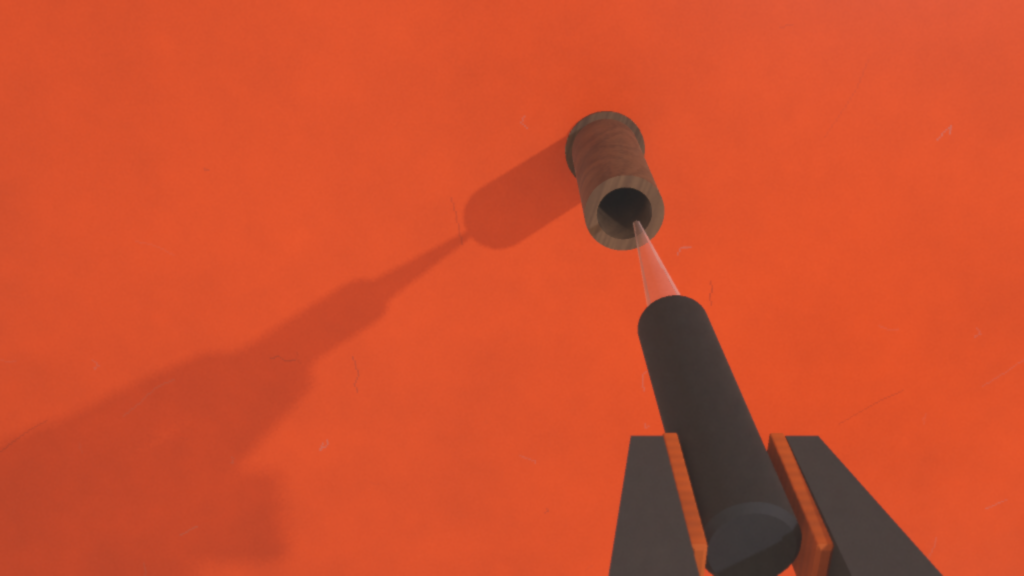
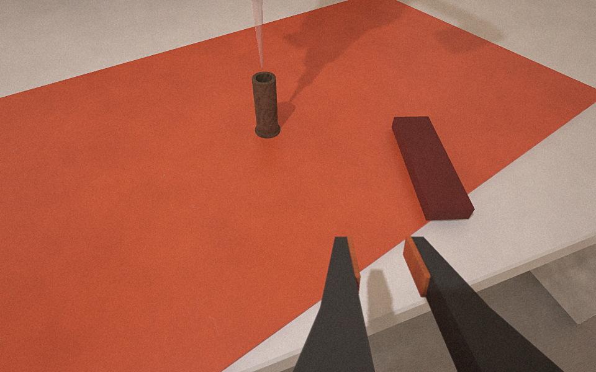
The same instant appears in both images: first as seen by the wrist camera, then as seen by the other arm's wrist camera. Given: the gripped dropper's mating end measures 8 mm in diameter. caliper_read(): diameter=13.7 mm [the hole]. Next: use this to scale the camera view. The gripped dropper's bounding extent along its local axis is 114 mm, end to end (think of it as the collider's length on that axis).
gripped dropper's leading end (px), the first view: (636, 223)
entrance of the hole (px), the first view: (624, 213)
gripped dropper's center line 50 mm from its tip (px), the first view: (670, 319)
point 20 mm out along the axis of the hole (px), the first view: (633, 244)
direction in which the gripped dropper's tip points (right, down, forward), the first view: [-0.01, -0.42, 0.91]
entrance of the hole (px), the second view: (263, 77)
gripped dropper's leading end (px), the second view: (262, 66)
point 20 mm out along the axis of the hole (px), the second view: (262, 54)
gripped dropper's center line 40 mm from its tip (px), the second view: (257, 14)
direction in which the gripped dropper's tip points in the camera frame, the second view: [-0.01, 0.66, 0.75]
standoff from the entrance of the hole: 11 mm
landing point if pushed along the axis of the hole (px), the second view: (263, 79)
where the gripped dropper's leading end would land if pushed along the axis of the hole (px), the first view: (631, 207)

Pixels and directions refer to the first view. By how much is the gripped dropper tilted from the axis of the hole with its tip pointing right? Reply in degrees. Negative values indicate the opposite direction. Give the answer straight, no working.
0

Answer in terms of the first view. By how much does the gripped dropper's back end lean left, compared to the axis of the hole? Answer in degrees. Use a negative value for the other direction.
0

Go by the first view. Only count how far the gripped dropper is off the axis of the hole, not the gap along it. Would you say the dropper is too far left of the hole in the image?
No

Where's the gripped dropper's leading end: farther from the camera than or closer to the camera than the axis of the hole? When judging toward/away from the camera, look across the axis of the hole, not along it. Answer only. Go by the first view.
closer

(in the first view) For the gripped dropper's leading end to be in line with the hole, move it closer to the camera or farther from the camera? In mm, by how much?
farther, 1 mm

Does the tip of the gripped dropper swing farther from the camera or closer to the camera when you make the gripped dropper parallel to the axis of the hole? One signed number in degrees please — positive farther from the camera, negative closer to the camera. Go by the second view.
0

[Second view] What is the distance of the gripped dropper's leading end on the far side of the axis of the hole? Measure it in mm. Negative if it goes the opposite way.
-2

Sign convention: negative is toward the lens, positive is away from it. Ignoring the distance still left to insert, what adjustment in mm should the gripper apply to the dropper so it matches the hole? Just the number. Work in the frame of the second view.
2
